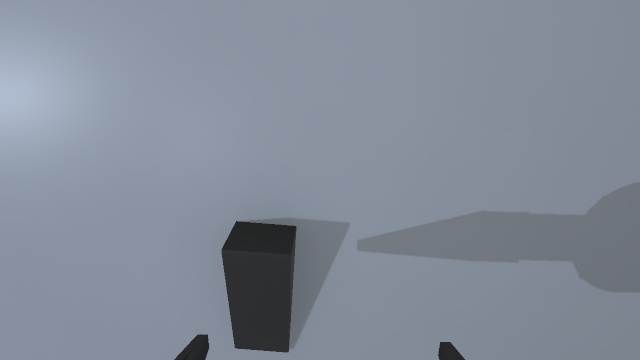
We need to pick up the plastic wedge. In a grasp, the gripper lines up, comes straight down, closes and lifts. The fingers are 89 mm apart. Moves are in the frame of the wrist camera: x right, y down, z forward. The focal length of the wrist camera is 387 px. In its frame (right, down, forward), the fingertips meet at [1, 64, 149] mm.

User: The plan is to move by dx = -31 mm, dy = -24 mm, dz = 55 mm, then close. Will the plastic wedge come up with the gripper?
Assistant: Yes

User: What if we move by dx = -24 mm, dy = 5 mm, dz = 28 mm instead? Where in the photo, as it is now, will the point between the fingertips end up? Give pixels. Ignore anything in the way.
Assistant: [269, 329]
